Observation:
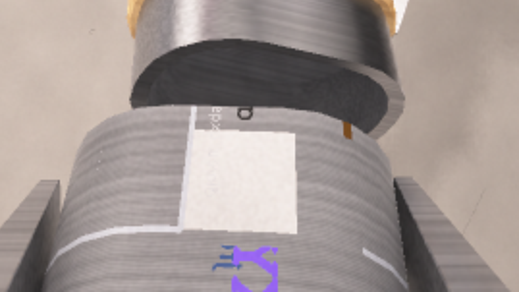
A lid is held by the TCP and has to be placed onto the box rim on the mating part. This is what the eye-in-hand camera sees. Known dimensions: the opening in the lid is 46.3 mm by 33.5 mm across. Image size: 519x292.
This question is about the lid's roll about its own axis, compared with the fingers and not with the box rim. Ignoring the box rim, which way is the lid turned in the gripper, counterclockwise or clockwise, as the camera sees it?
It's turned counterclockwise in the gripper.
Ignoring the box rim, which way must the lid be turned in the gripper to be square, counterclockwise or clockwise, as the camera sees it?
It must be turned clockwise in the gripper.
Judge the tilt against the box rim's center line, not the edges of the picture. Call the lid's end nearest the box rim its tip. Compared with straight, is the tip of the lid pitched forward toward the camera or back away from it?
The tip is pitched back away from the camera.
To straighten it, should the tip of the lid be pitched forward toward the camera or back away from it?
The tip should be pitched forward toward the camera.
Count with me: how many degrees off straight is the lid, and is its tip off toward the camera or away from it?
7 degrees, away from the camera.
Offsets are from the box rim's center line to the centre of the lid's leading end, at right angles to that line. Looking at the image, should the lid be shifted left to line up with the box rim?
No
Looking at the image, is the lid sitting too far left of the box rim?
Yes
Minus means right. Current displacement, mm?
6.4 mm
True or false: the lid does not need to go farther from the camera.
True
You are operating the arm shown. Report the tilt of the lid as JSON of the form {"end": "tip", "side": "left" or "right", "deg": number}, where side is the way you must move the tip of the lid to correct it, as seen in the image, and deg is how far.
{"end": "tip", "side": "left", "deg": 4}
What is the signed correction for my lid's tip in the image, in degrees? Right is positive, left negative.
-4°
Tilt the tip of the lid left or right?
Left
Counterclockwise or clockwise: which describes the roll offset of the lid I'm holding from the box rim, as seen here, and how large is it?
Counterclockwise, 25°.
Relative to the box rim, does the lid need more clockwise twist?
Yes.
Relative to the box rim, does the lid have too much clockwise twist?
No.
